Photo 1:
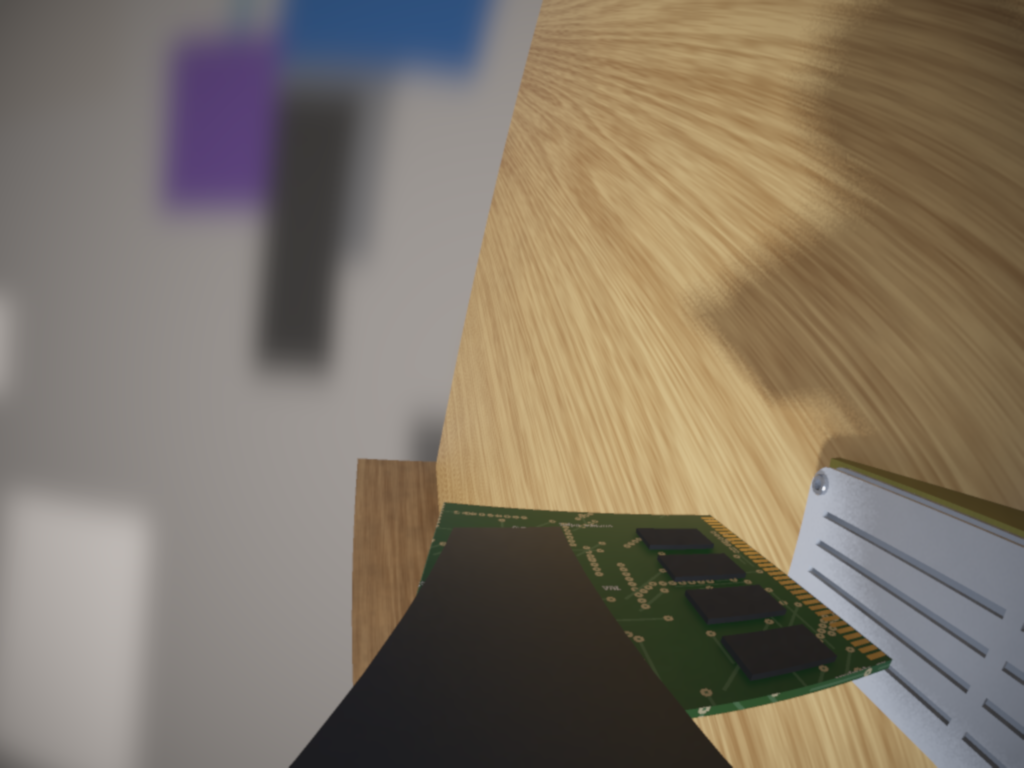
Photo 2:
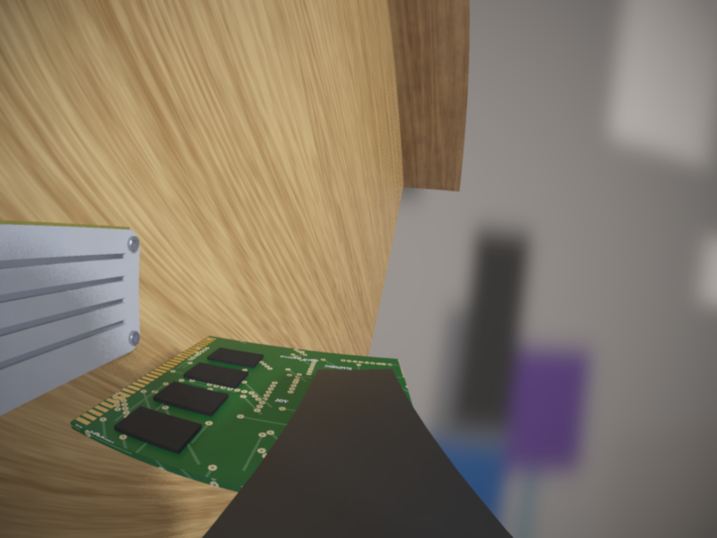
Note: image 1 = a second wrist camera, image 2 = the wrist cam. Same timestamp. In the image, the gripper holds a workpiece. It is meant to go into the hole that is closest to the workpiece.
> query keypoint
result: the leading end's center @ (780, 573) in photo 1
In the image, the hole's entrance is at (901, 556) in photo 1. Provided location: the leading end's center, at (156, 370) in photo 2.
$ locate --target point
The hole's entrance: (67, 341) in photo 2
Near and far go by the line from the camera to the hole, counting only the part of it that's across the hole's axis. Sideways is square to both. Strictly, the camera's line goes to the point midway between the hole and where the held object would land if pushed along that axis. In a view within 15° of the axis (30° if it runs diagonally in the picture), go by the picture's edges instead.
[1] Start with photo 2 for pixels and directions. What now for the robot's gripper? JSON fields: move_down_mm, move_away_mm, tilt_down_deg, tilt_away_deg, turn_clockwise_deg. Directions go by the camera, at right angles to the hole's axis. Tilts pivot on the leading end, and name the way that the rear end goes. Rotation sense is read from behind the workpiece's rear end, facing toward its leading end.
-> {"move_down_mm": -0.2, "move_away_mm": 0.1, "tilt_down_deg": 0, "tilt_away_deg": 0, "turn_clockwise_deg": 0}
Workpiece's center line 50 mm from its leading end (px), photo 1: (526, 579)
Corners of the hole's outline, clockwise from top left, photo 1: (825, 510), (1004, 608), (999, 618), (823, 517)
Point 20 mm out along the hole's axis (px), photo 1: (847, 565)
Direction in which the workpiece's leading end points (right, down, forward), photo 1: [1.00, 0.09, 0.04]
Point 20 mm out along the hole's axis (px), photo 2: (106, 355)
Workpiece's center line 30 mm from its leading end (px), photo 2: (259, 392)
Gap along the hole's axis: 39.6 mm
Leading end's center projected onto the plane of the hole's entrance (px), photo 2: (66, 342)
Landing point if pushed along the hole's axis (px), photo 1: (902, 556)
